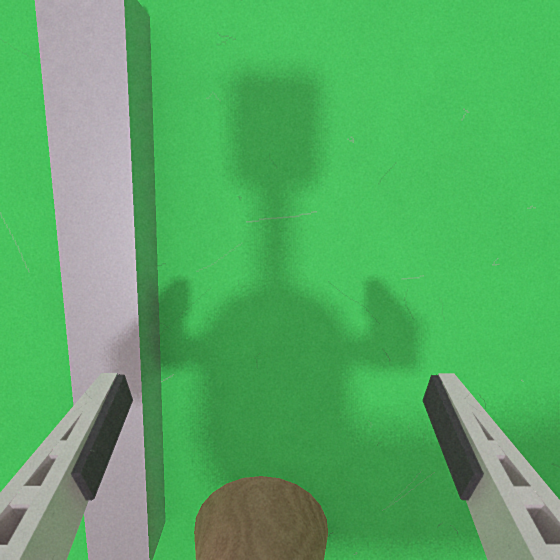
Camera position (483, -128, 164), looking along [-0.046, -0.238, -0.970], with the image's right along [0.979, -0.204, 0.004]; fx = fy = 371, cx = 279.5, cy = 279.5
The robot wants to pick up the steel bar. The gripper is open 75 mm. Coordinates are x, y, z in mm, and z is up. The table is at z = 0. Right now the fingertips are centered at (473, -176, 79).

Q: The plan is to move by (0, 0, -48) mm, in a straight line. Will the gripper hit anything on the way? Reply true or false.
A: false
